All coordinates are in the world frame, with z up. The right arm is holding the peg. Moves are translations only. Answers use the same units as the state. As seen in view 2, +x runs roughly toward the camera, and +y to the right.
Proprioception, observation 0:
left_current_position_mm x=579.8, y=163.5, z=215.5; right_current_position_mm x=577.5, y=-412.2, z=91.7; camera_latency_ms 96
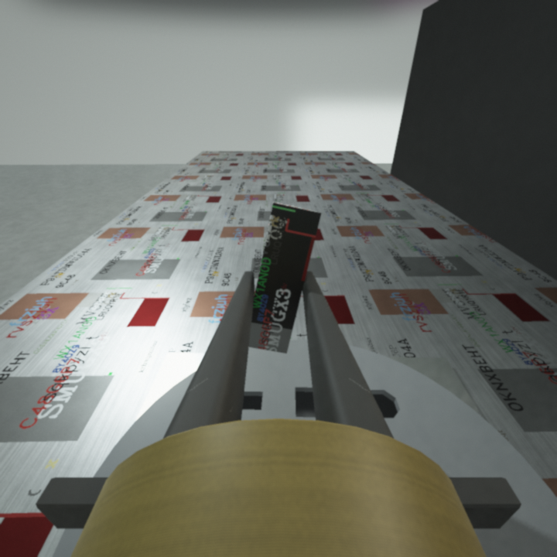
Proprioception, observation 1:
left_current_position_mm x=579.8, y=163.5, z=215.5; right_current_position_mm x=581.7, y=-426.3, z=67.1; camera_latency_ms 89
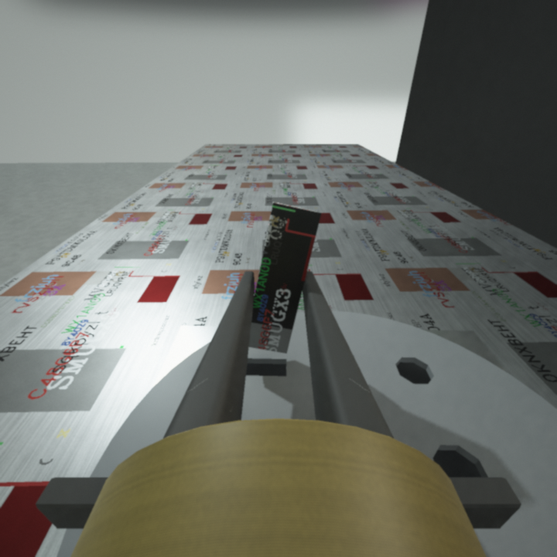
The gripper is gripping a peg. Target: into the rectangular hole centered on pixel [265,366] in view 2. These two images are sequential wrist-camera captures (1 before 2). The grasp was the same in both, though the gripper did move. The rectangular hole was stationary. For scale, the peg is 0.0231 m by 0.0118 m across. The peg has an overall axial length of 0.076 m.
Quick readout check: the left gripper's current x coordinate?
579.8 mm

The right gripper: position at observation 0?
x=577.5, y=-412.2, z=91.7

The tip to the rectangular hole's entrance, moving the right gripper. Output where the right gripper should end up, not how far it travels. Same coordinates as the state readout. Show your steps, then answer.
Now at x=581.7, y=-426.3, z=67.1
Move by x=6.0, y=-0.1, z=-11.4
x: 581.7 + 6.0 = 587.7
y: -426.3 - 0.1 = -426.4
z: 67.1 - 11.4 = 55.7
=> x=587.7, y=-426.4, z=55.7
